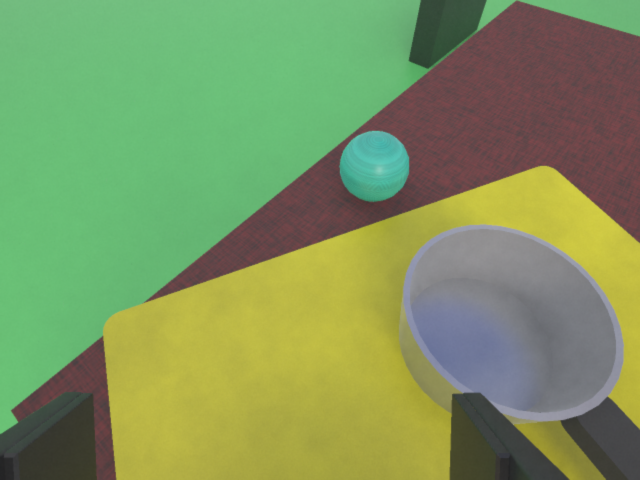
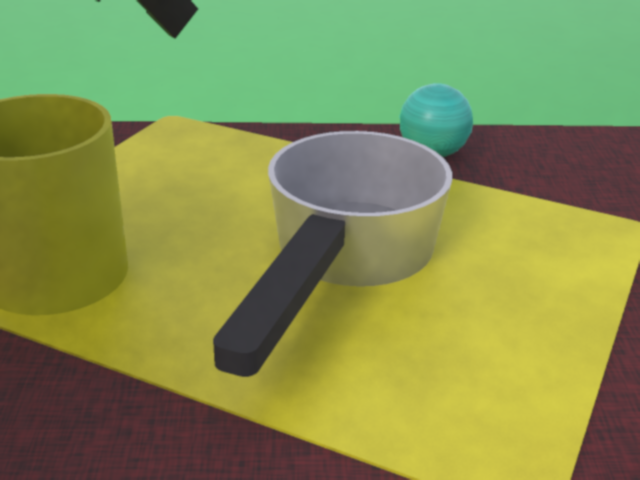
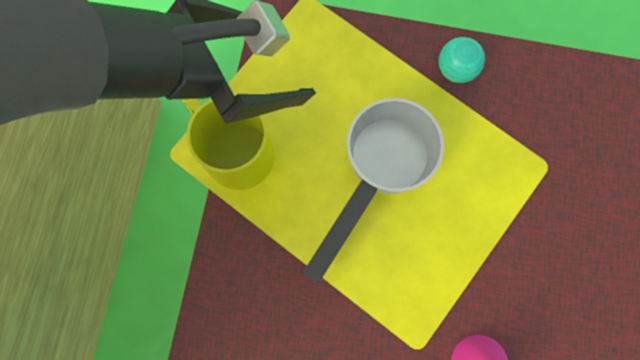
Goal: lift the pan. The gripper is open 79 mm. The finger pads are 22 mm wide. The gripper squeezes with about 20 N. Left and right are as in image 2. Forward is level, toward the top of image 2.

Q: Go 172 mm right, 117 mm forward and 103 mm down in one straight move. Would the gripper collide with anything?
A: Yes
